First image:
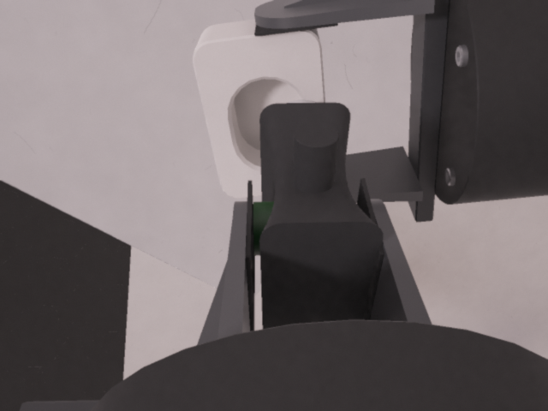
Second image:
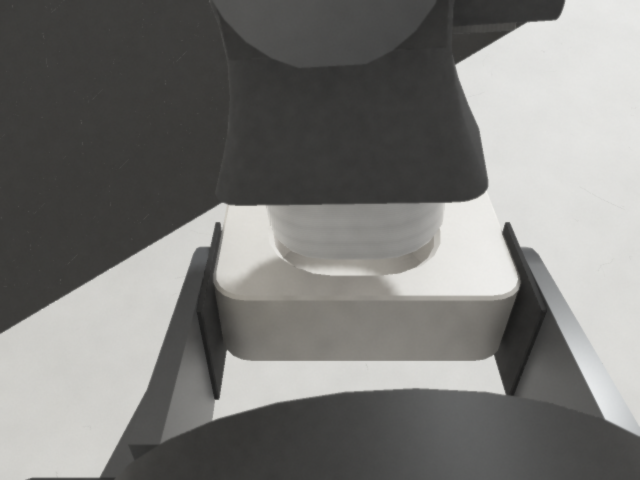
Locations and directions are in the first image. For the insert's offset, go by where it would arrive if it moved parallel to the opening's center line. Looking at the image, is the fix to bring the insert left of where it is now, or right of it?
The fix is to bring it left.
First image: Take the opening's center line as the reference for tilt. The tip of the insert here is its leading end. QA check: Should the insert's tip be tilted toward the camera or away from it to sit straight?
The tip should be tilted 6.6° away from the camera.
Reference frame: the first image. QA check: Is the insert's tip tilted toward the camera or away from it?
The tip is tilted 6.6° toward the camera.
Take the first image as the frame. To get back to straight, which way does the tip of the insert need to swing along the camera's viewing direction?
Away from the camera
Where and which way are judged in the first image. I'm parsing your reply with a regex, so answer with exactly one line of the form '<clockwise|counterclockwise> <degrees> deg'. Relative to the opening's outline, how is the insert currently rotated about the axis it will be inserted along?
clockwise 7.1 deg
